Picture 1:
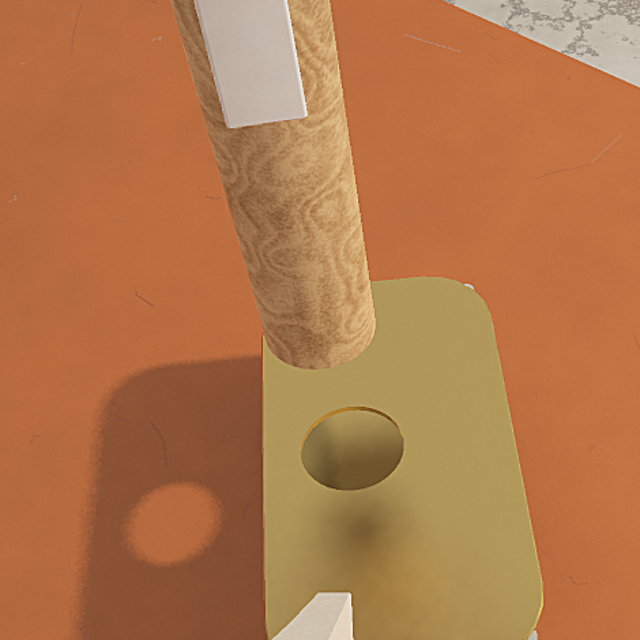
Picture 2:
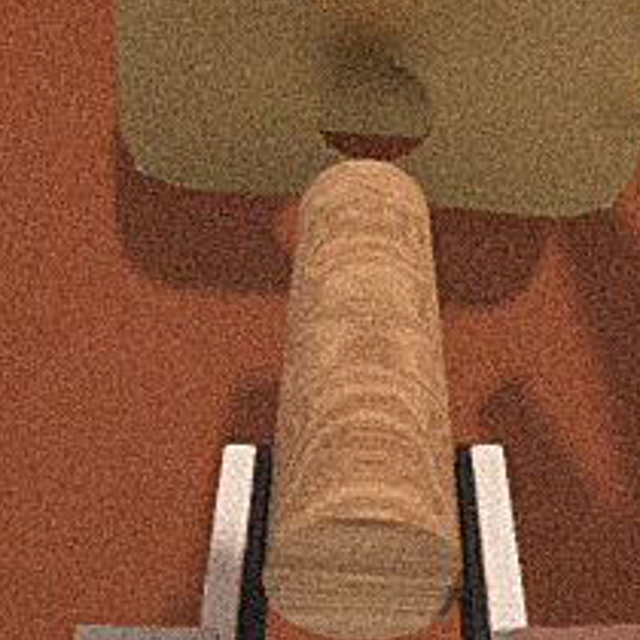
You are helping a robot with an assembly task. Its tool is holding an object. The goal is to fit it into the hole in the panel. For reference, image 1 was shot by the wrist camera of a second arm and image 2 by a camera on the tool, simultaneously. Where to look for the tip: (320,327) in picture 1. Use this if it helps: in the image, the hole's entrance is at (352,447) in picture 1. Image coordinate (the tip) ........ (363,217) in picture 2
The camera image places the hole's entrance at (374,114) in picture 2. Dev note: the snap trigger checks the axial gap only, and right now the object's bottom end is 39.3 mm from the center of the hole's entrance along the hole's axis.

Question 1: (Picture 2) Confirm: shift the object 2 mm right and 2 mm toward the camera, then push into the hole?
Yes. It's already straight, so go ahead.
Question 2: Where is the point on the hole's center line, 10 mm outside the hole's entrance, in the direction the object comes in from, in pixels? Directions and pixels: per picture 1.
(347,421)
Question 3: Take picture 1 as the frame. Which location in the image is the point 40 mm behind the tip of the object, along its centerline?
(286,167)
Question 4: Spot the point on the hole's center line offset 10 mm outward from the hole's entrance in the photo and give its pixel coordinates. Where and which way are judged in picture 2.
(375,135)
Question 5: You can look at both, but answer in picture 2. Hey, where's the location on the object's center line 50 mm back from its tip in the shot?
(363,412)
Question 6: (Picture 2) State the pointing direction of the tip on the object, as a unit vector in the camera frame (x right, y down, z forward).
[0.00, -0.67, 0.74]
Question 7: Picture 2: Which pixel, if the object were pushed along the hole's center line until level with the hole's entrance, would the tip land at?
(363,122)
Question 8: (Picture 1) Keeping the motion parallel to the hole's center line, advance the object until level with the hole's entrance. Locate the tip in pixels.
(343,440)
